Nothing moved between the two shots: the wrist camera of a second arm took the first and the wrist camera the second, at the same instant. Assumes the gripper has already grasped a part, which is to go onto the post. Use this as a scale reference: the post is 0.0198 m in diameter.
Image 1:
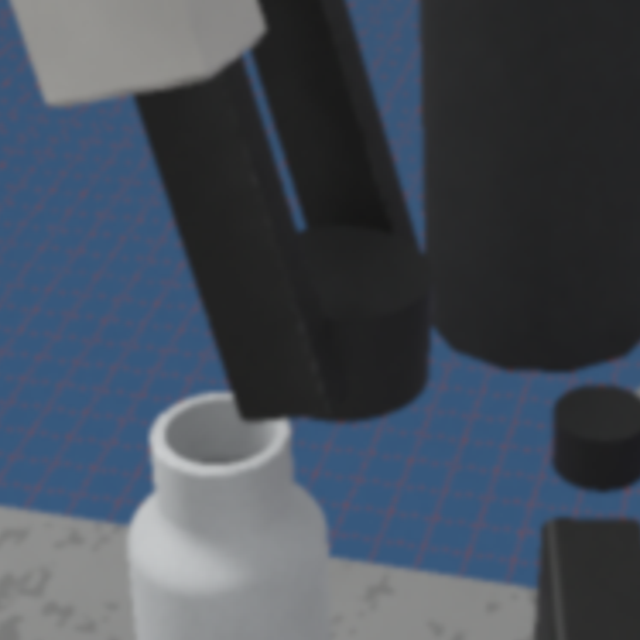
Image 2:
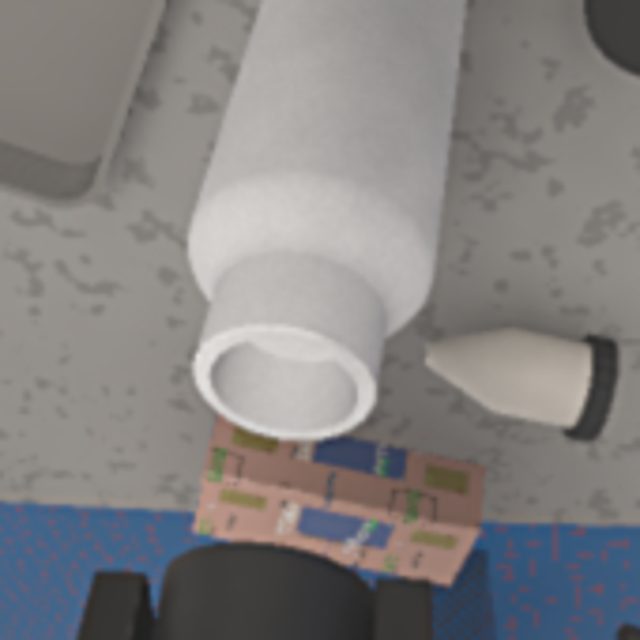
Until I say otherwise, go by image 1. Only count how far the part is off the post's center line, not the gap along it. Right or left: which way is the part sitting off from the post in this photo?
right
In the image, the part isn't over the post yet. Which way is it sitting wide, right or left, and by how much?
Right, 17 mm
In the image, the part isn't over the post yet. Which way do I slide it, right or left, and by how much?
Left, 17 mm
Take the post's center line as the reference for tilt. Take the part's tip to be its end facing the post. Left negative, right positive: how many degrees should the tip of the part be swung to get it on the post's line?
3°
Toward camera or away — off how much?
9 mm toward the camera.
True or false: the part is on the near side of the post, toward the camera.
True
